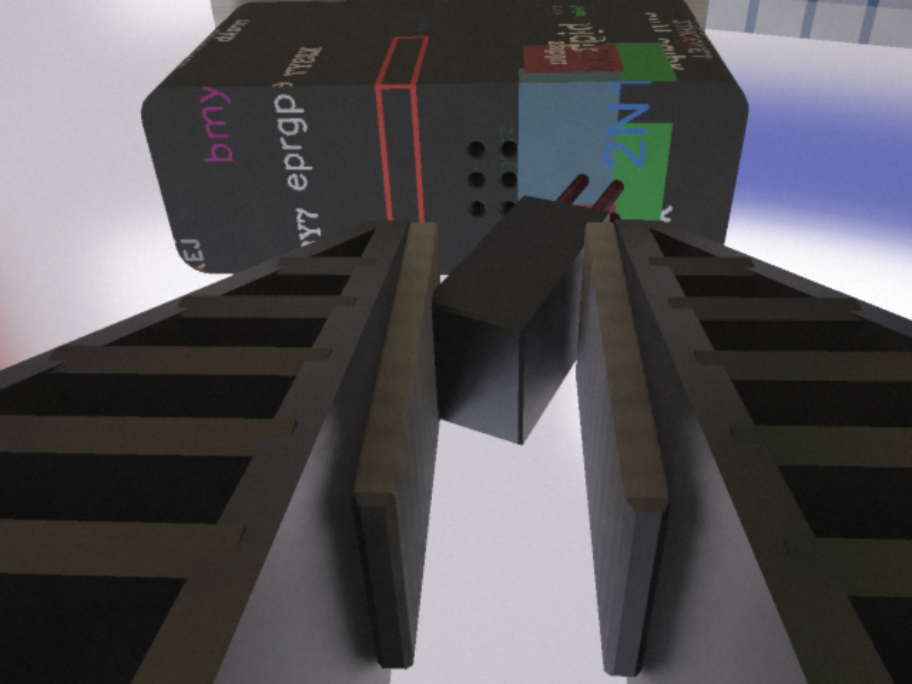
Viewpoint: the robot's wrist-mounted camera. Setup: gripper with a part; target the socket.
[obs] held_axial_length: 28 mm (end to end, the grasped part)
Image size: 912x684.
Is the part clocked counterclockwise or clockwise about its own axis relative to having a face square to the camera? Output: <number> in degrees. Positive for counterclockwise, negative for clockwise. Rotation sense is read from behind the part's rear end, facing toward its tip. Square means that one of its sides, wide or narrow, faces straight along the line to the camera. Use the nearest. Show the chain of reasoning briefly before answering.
Across its tip, its midline runs from (576, 211) to (619, 219)
Square to the camera, that would run from (579, 201) to (615, 228)
So it's rolled about 29° counterclockwise
So: 29
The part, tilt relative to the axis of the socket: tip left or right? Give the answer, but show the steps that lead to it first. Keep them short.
Tip at (597, 215)
20 mm back along its center line: (516, 320)
If it were straight, that would be at (617, 332)
The difference has a component of 100.0 px left
At about 12.41 px/mm, that's 100.0 / 12.41 = 8.1 mm
Its rear end leans asin(8.1 / 20) = 24° that way, so its tip points right
So: Right
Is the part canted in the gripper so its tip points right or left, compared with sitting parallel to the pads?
Right
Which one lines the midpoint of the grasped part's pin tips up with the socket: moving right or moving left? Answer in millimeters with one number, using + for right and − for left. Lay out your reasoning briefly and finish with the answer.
Tip at (597, 215), socket at (493, 179)
Gap along the axis ≈ 8.1 mm
Pushed straight in, it lands at (591, 180)
Its miss has a component of 98.1 px right
Scale that way ≈ 9.32 px/mm
Offset = 98.1 / 9.32 = 10.5 mm
So: -10.5
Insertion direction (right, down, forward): [0.06, -0.59, 0.80]
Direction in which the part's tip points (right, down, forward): [0.46, -0.54, 0.70]
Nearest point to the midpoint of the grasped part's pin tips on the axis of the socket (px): (491, 214)
